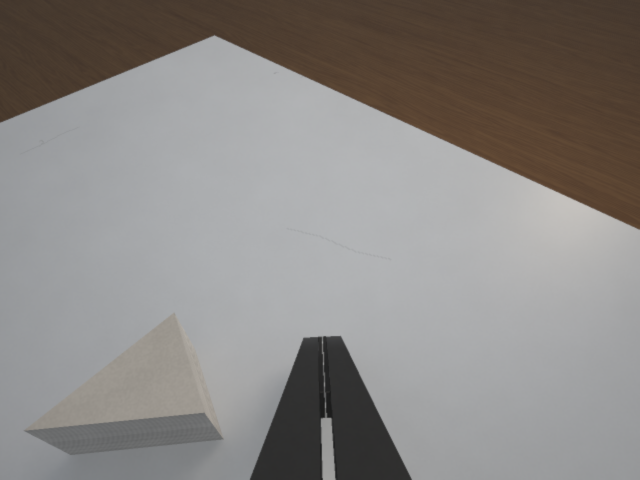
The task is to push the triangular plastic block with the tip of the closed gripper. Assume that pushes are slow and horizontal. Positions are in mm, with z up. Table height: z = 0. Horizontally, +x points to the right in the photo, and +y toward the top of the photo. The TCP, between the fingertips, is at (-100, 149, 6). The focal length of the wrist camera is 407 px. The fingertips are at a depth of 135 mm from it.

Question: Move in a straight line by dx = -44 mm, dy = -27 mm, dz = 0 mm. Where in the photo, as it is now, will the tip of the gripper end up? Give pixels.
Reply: (170, 433)

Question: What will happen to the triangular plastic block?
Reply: It slides, and turns clockwise by about 50° (seen from above).

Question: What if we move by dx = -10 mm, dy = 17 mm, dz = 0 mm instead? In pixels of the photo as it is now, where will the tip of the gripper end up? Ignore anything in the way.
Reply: (293, 303)

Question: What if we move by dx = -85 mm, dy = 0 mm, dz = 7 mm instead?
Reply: (57, 339)

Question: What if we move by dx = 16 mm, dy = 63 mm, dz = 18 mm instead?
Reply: (362, 178)
